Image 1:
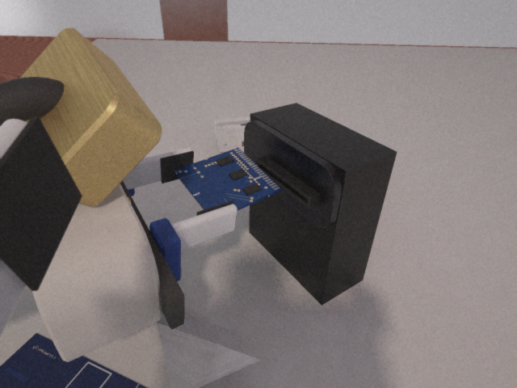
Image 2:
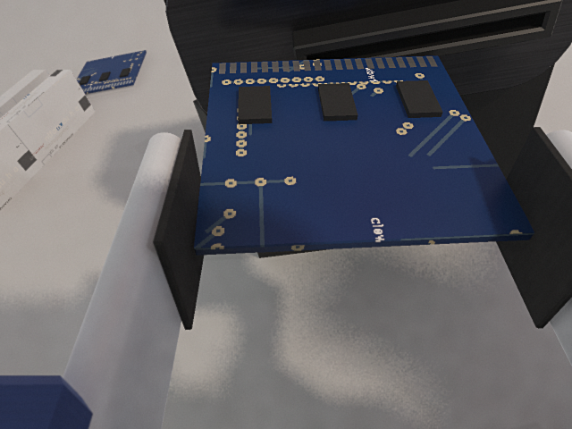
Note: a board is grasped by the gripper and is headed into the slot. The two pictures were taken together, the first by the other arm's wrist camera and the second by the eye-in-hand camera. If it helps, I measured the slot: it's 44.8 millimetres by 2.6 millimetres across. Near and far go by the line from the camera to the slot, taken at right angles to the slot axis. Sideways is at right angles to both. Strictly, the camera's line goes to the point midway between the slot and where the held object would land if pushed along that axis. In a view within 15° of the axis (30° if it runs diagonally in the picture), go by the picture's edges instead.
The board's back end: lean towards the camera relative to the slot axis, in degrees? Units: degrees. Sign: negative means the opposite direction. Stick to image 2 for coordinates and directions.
-3.2
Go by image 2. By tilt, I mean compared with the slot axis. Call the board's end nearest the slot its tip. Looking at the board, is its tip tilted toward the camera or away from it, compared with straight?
toward
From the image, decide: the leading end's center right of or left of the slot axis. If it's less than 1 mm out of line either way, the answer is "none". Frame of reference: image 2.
Left
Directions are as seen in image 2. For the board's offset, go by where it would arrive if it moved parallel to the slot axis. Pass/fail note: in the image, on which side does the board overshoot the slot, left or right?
Left
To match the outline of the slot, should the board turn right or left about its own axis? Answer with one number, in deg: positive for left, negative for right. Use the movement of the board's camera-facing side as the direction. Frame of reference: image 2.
9.7
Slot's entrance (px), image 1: [280, 182]
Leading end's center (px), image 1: [258, 167]
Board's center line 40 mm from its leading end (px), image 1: [198, 192]
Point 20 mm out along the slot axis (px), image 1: [250, 193]
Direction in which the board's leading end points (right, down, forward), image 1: [0.81, -0.36, 0.47]
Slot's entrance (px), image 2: [422, 42]
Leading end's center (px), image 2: [325, 62]
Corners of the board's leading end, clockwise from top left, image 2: [213, 62], [436, 55], [433, 62], [215, 70]
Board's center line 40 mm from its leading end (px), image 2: [360, 222]
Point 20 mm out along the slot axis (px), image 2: [452, 100]
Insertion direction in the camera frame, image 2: [-0.02, -0.75, 0.66]
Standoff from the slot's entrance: 1.8 mm
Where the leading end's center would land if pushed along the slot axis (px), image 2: [324, 58]
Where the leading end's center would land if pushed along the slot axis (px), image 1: [261, 167]
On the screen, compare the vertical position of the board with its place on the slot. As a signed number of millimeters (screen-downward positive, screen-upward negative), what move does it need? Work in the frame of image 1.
+11.8 mm
